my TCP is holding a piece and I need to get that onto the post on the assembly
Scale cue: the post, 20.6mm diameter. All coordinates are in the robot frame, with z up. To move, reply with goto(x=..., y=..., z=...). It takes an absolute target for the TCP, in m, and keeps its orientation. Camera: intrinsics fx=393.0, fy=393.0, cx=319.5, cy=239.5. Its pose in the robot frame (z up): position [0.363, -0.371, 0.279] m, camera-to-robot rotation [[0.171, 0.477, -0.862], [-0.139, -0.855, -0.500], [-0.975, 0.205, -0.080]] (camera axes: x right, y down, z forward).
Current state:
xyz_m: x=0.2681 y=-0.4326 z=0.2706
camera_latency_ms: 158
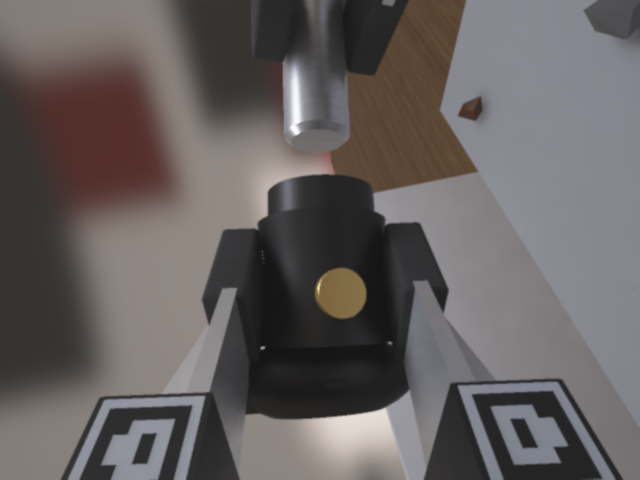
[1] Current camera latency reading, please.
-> 158 ms

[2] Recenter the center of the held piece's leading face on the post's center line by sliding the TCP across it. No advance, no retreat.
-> goto(x=0.2648, y=-0.4355, z=0.2706)

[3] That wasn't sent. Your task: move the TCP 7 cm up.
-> goto(x=0.2681, y=-0.4326, z=0.3406)
